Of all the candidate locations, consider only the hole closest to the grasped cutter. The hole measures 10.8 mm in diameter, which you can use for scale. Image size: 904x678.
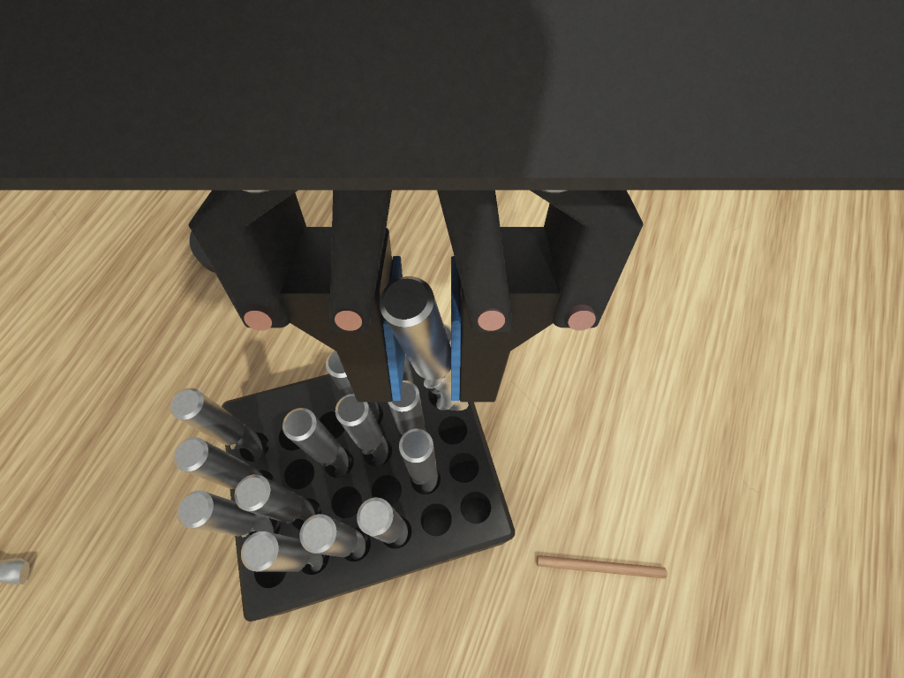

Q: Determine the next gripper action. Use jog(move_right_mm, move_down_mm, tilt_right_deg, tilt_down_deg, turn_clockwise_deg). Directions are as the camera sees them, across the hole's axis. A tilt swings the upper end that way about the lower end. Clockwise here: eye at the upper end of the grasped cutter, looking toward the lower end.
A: jog(0.0, -3.6, 6, -4, 0)
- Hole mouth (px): [452, 430]
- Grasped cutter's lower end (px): [452, 403]
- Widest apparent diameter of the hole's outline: 29 px
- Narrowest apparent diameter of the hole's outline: 28 px
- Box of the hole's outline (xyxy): [438, 416, 467, 444]
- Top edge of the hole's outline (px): [452, 416]
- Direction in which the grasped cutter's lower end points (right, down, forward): [0.11, 0.35, 0.93]
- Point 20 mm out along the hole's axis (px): [452, 415]
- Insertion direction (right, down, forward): [0.00, 0.42, 0.91]

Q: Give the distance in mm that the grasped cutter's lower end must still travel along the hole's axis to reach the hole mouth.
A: Hard to tell from nearly end-on: probably 27 to 47 mm. A side view would help.
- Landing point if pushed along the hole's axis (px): [452, 439]
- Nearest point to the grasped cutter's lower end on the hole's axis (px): [453, 391]
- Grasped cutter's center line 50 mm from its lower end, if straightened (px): [453, 328]
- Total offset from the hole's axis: 3.6 mm
